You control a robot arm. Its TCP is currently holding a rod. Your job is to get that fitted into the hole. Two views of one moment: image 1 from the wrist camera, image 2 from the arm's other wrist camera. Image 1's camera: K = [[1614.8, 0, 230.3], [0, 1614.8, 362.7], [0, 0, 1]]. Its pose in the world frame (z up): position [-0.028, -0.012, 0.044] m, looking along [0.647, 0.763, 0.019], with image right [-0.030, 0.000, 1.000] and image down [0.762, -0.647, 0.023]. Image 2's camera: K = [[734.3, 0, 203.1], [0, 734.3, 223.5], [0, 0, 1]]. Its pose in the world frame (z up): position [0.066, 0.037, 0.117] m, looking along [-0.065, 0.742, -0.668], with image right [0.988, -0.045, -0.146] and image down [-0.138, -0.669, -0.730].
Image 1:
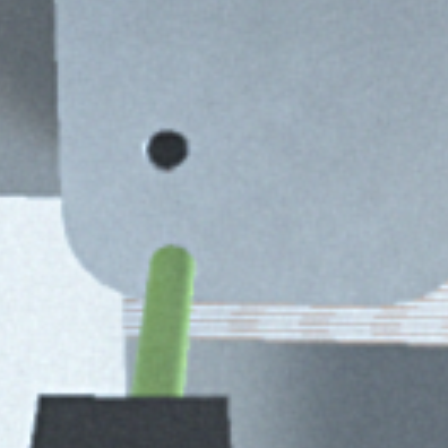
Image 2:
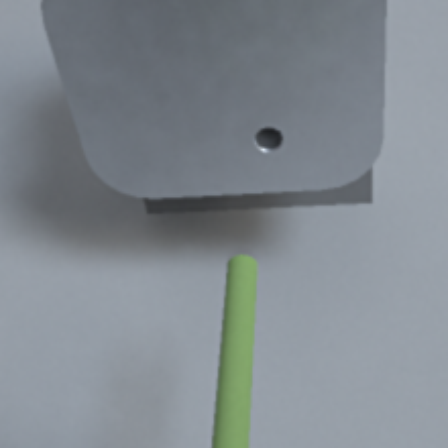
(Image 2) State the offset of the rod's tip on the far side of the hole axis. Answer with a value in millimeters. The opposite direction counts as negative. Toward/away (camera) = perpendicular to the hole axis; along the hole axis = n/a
-1.0
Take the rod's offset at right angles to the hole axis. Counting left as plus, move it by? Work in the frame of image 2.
-2.9 mm
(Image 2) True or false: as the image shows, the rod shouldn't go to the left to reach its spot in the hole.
True
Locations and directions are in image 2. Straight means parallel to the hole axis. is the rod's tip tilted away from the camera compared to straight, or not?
no
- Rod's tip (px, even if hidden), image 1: (172, 262)
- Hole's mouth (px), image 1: (167, 150)
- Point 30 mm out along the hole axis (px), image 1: (158, 282)
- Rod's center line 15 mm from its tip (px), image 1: (162, 345)
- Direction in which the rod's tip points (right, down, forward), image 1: [0.03, -0.53, 0.84]
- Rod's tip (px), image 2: (242, 262)
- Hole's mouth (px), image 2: (269, 139)
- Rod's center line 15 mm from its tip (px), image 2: (236, 349)
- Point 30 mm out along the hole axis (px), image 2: (263, 263)
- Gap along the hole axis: 31.0 mm
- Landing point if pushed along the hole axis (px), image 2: (252, 134)
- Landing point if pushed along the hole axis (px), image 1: (179, 128)
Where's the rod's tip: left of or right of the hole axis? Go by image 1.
Right
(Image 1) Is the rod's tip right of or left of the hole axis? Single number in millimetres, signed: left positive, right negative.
-1.3
